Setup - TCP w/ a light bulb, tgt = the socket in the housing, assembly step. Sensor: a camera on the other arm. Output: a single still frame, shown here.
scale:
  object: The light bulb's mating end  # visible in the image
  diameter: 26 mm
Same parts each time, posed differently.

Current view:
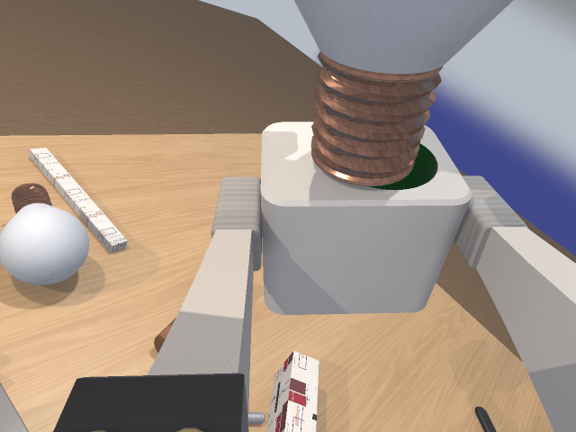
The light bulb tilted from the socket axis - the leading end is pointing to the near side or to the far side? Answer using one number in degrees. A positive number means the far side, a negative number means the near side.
0

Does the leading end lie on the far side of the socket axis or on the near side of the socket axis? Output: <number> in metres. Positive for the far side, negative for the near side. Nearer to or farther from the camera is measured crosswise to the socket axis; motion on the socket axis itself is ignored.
-0.0039
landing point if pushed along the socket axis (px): (360, 162)
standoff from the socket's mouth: 0.0015 m

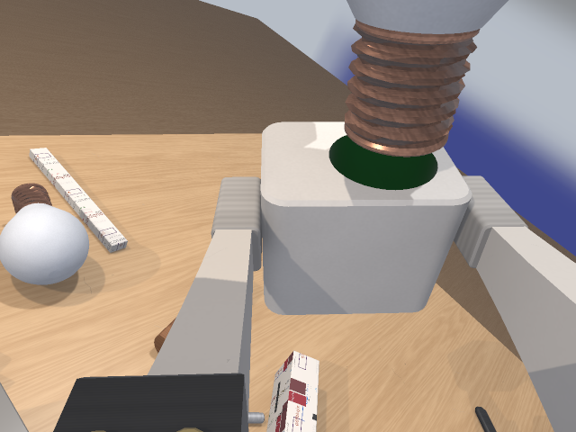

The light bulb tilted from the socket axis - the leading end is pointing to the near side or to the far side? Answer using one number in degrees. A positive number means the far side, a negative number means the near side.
-2

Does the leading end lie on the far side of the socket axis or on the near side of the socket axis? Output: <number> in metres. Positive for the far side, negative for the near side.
0.0026
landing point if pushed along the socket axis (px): (389, 153)
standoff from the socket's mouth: 0.0059 m

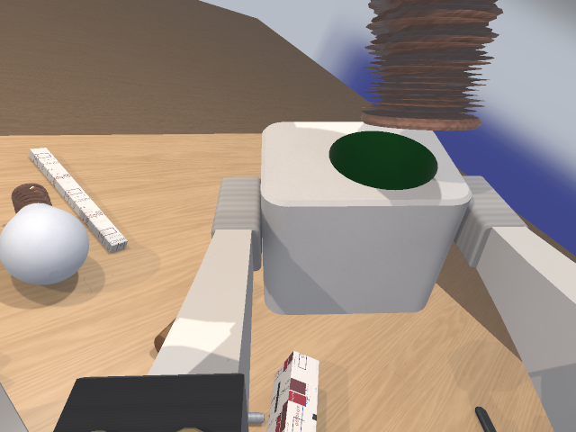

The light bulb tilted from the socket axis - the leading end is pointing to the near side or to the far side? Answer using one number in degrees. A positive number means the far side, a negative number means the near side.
-22

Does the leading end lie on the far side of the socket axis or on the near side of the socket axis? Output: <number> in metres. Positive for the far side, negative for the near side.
-0.0050
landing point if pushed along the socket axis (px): (405, 173)
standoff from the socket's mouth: 0.0129 m

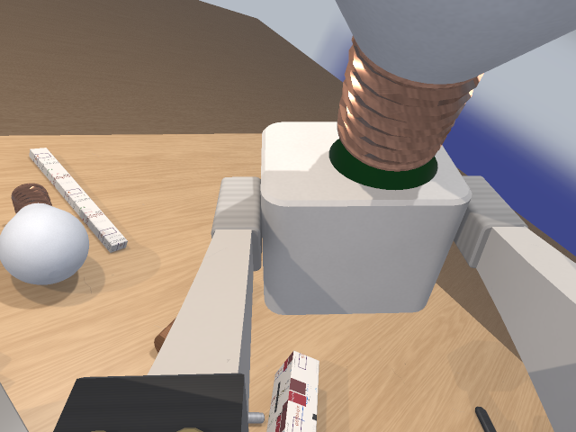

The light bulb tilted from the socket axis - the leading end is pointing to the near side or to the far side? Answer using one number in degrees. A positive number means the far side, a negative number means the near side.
18

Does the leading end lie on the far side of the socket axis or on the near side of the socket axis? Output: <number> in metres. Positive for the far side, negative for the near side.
0.0000
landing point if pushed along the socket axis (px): (382, 157)
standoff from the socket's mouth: 0.0075 m

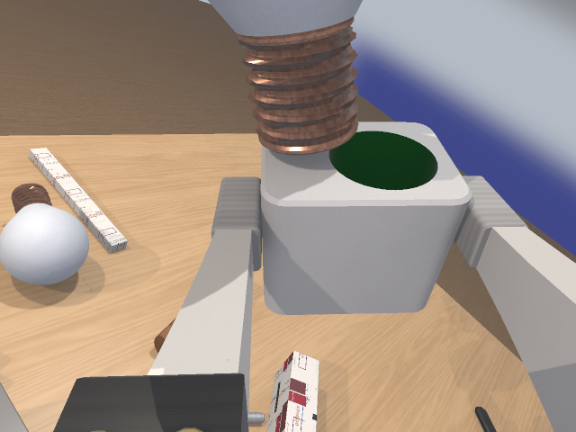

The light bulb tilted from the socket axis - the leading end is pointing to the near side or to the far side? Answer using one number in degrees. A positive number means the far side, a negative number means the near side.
-3

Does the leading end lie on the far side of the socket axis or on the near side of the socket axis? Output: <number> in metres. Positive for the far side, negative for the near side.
0.0001
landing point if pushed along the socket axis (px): (306, 148)
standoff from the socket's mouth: 0.0047 m
